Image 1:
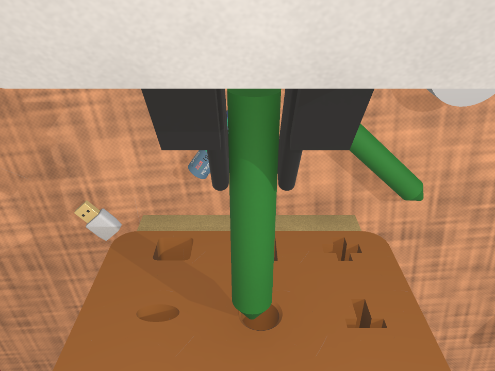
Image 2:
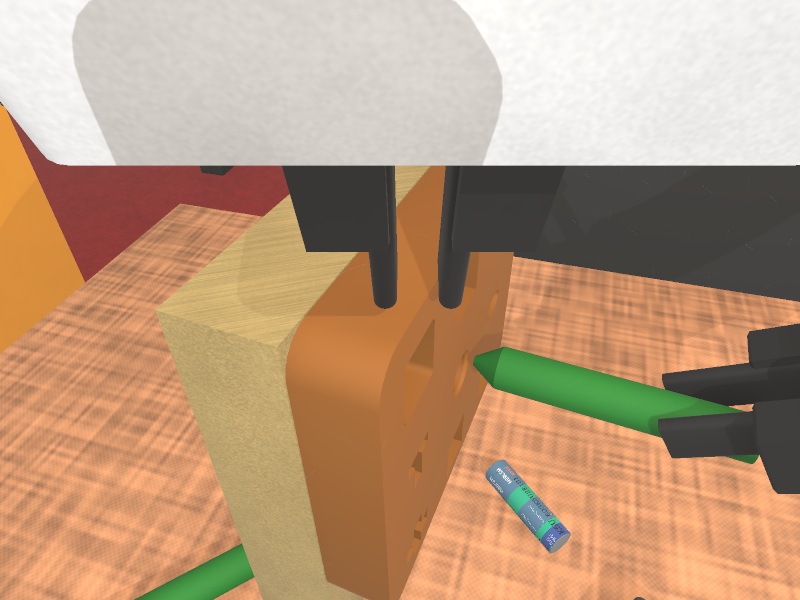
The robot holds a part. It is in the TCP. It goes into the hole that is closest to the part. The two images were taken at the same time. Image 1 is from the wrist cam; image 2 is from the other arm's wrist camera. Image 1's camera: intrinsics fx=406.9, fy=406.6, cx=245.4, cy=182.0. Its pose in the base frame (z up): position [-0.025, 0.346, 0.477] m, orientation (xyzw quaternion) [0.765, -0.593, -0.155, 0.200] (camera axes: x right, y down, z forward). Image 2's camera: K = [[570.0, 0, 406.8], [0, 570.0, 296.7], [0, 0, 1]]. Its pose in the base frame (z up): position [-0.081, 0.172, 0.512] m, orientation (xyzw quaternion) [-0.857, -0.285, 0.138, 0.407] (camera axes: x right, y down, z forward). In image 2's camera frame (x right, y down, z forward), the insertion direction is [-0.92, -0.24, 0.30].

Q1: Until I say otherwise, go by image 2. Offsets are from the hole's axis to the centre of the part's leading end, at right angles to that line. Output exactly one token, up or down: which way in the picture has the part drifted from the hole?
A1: up
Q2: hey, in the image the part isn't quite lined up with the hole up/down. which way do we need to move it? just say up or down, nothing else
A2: down
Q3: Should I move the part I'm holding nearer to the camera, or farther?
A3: I should move it farther.
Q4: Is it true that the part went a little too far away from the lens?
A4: No
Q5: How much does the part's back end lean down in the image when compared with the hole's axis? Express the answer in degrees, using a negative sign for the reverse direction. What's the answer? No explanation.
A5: 0.0
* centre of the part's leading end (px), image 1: (251, 316)
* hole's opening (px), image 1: (260, 312)
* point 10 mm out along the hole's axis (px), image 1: (260, 296)
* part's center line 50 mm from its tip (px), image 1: (252, 217)
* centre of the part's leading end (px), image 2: (474, 360)
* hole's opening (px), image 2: (461, 373)
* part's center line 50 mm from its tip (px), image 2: (608, 398)
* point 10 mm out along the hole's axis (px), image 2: (486, 381)
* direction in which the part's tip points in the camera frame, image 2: [-0.92, -0.24, 0.30]
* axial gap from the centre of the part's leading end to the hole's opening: 4 mm
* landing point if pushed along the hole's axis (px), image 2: (464, 357)
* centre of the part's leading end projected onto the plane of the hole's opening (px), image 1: (251, 322)
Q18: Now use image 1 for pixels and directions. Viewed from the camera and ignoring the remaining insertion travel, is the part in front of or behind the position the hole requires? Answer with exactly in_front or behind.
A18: in_front
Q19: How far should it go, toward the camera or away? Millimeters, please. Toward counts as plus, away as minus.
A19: -5 mm
